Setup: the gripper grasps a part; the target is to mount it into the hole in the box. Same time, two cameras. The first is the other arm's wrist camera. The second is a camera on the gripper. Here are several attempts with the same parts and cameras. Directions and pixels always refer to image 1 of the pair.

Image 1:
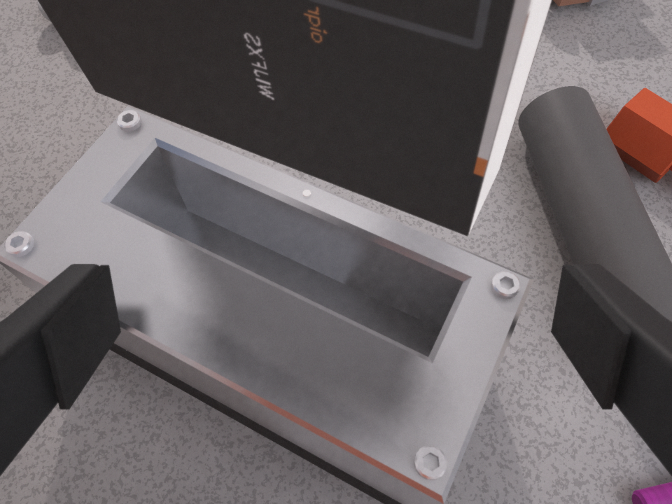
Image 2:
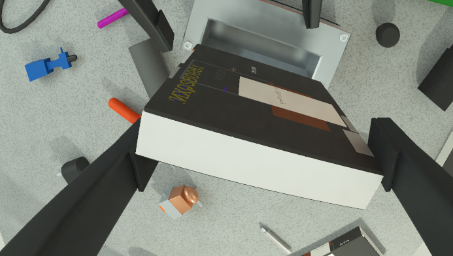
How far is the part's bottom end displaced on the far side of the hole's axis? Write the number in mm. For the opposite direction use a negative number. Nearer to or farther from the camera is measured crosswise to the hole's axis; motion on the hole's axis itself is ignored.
8.9

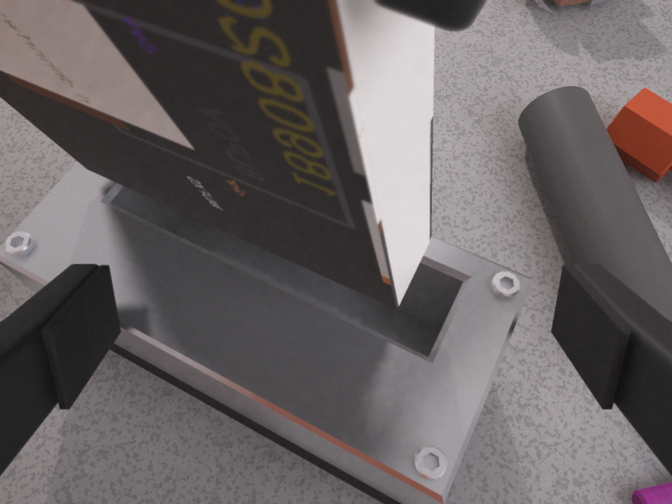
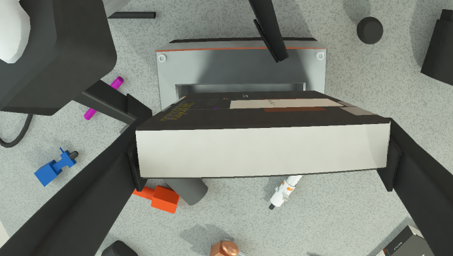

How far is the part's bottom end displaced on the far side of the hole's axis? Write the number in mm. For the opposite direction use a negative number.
7.3

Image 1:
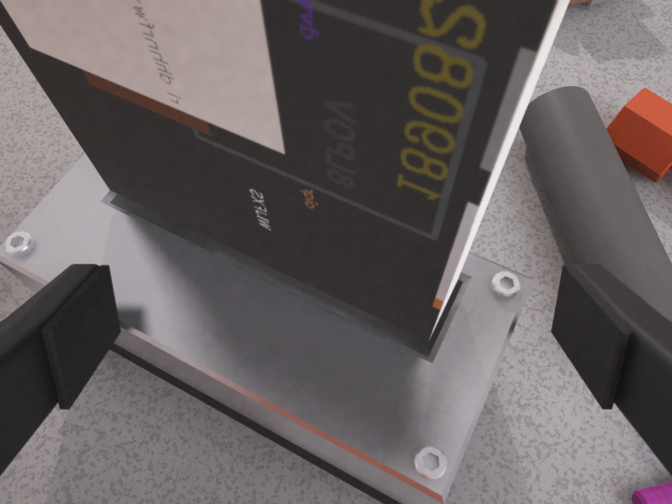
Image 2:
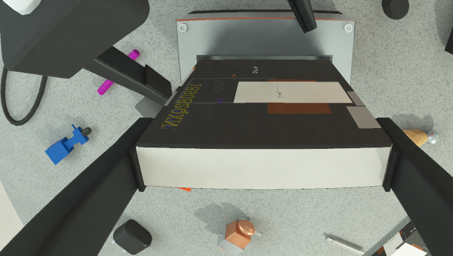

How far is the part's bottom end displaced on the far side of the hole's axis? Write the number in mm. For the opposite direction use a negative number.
0.0

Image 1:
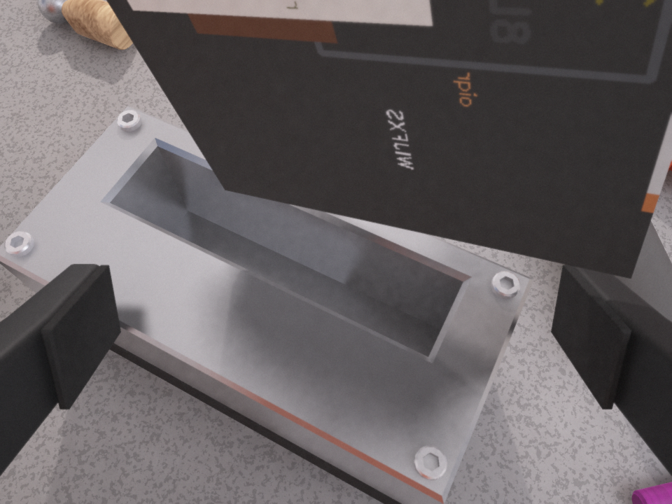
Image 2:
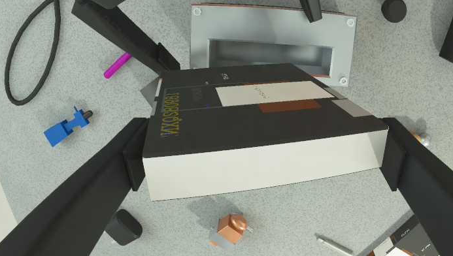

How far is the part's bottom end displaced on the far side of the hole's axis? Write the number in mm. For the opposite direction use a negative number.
-2.5

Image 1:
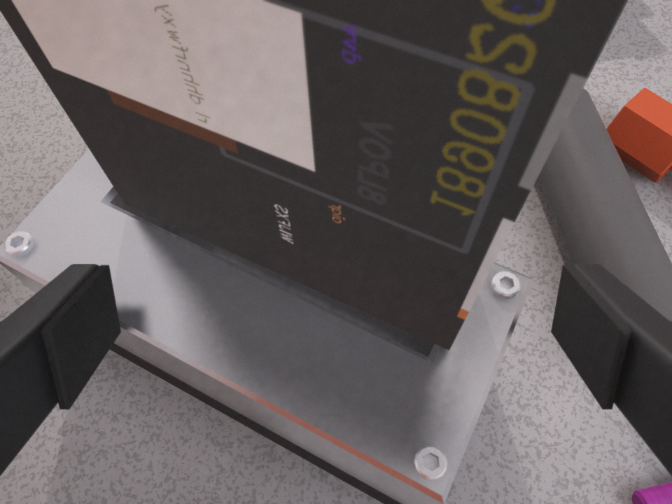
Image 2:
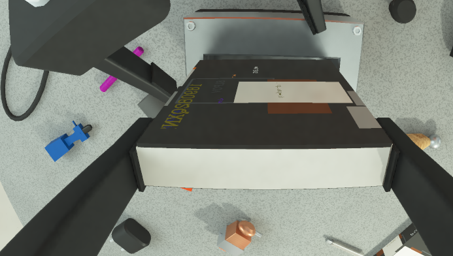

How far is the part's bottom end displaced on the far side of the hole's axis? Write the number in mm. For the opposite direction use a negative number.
-2.9

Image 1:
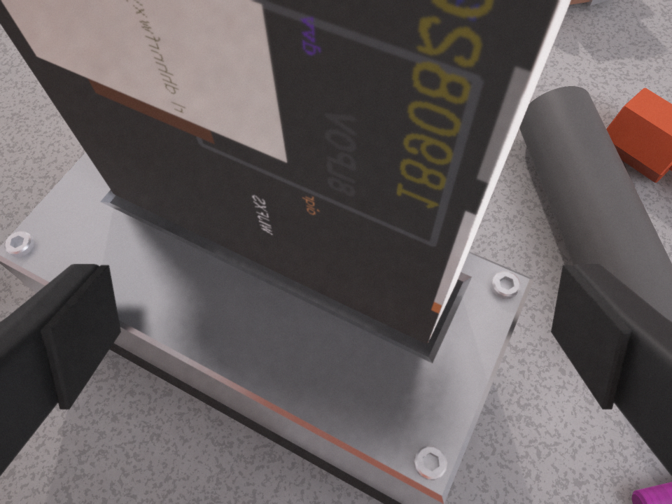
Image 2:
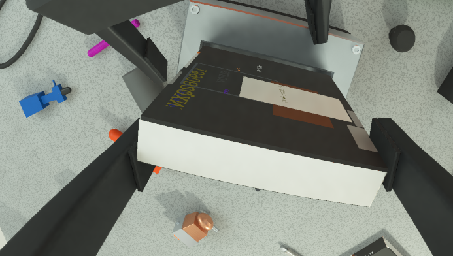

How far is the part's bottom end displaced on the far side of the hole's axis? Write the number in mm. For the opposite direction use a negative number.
0.2
